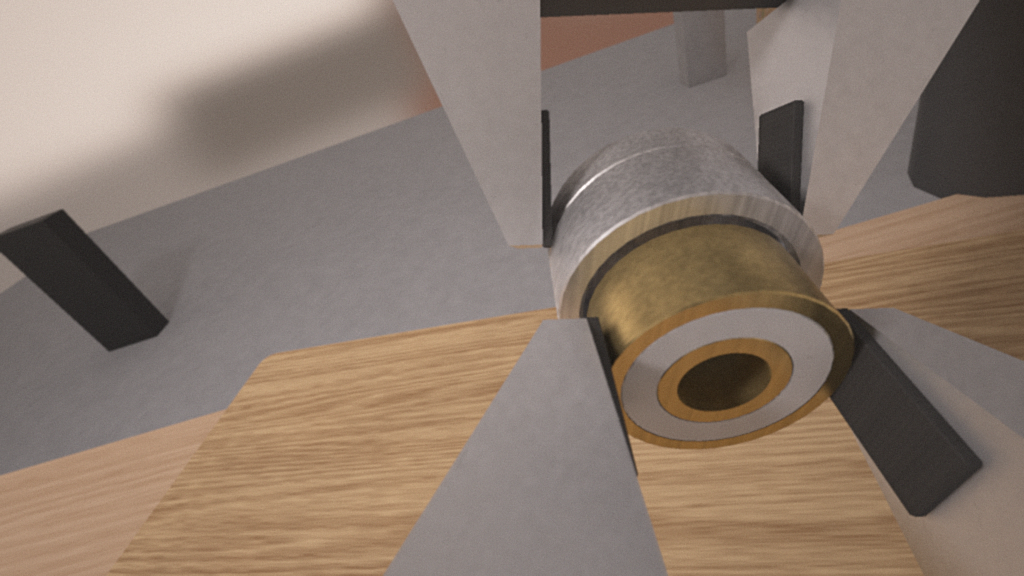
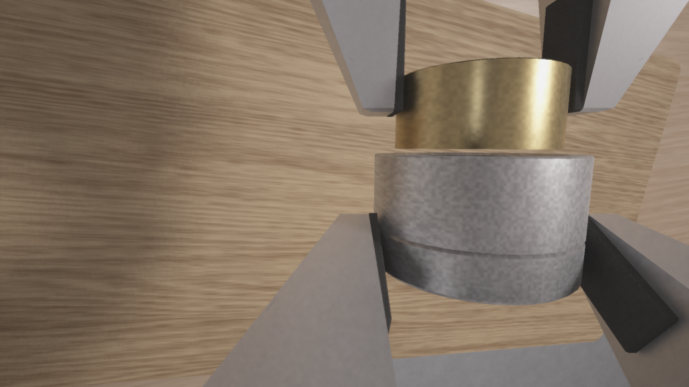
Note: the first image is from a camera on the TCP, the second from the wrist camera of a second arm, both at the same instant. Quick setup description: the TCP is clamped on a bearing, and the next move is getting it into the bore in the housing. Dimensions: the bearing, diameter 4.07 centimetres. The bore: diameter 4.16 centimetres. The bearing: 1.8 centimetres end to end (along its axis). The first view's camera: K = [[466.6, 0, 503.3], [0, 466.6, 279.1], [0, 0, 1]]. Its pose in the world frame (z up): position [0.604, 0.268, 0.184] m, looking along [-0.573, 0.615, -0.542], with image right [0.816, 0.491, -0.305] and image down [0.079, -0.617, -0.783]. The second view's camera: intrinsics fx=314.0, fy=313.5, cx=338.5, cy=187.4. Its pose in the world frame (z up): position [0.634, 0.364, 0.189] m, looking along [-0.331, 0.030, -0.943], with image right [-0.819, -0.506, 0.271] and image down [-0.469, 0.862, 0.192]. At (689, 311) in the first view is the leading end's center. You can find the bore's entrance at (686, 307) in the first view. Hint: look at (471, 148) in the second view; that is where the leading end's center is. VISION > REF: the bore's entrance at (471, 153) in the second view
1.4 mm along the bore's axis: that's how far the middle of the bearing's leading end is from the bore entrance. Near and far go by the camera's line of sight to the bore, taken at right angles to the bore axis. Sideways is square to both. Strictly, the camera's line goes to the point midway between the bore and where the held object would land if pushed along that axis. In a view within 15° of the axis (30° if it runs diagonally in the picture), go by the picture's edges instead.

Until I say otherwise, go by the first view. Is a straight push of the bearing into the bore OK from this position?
Yes. It's lined up and straight, so push it straight in.
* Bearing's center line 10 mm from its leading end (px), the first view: (706, 348)
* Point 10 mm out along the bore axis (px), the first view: (704, 343)
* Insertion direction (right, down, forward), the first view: [-0.01, -0.62, 0.78]
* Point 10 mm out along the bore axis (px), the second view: (473, 116)
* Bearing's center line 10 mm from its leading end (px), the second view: (473, 110)
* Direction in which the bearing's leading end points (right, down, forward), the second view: [0.00, 0.99, 0.13]
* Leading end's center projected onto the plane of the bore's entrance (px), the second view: (471, 153)
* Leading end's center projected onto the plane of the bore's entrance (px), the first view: (686, 306)
